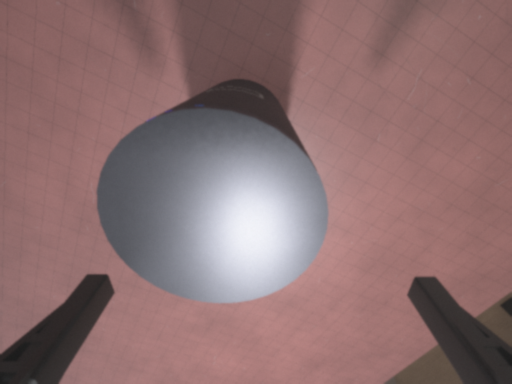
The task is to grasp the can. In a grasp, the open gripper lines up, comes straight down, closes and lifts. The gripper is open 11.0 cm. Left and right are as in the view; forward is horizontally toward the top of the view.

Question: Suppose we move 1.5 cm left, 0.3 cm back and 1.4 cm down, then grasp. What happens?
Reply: It slips out as the fingers close.

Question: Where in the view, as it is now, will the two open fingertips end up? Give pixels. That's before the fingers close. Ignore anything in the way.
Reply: [95, 261] and [353, 263]
